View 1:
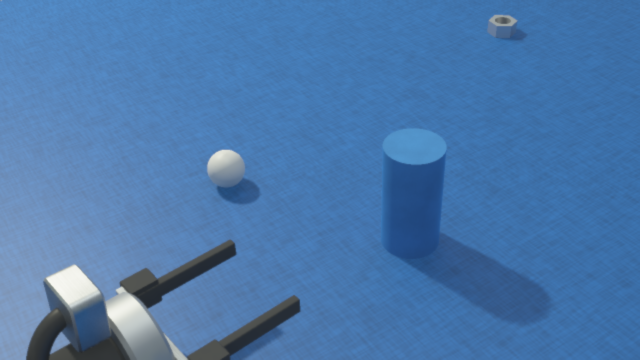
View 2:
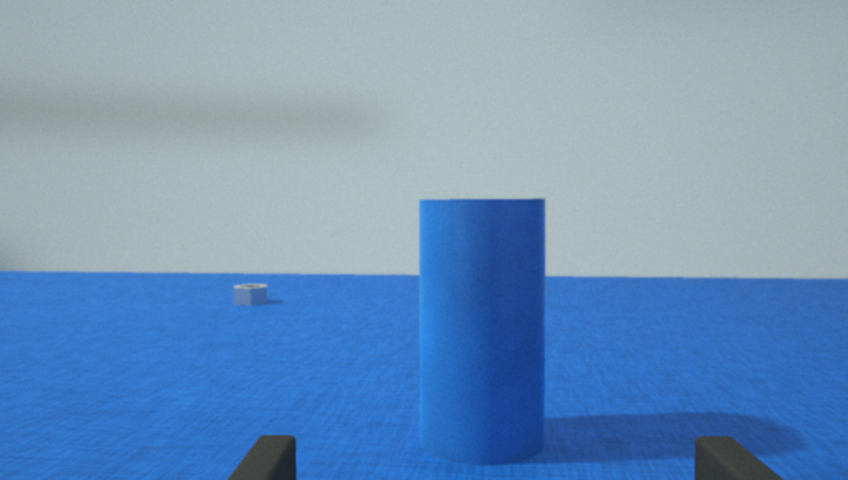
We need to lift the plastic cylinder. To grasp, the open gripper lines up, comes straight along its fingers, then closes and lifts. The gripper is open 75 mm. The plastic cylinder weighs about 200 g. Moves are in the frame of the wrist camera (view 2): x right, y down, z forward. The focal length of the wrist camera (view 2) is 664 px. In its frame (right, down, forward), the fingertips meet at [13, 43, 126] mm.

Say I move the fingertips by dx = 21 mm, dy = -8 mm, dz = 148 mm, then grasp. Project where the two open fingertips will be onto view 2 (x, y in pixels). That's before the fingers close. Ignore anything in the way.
[415, 325] and [597, 325]

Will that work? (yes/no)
yes
